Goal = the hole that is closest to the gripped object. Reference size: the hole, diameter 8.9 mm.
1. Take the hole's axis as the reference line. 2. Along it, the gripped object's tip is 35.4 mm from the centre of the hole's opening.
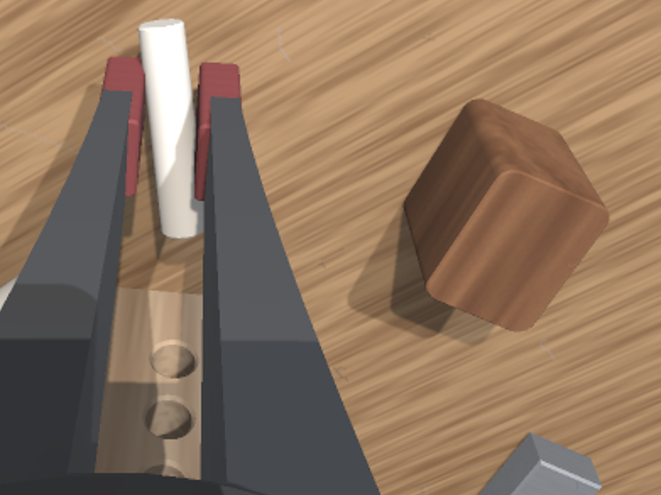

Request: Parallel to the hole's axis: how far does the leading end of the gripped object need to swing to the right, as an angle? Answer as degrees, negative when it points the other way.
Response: -10
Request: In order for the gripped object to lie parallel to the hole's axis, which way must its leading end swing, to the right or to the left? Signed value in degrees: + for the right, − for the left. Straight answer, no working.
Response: -10
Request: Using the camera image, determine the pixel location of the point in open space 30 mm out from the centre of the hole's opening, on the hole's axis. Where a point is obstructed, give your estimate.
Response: [182, 238]
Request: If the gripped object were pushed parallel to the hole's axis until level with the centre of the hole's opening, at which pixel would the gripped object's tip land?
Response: [174, 375]
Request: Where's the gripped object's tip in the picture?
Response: [184, 230]
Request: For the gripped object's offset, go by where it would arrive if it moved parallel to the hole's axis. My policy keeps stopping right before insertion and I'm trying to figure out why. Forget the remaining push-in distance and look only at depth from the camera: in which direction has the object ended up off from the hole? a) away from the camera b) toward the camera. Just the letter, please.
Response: b
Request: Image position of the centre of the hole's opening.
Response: [173, 358]
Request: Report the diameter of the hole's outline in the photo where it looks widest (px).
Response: 43
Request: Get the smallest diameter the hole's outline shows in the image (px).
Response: 33
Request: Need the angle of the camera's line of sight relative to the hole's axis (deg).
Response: 46
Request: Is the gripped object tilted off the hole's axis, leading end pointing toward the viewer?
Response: Yes
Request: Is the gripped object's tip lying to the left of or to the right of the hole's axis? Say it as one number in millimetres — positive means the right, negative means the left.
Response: 0.3
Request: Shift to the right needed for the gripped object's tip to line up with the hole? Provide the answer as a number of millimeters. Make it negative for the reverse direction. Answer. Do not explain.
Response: -0.3
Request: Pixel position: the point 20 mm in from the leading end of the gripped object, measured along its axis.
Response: [172, 127]
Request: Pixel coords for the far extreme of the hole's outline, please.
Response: [175, 342]
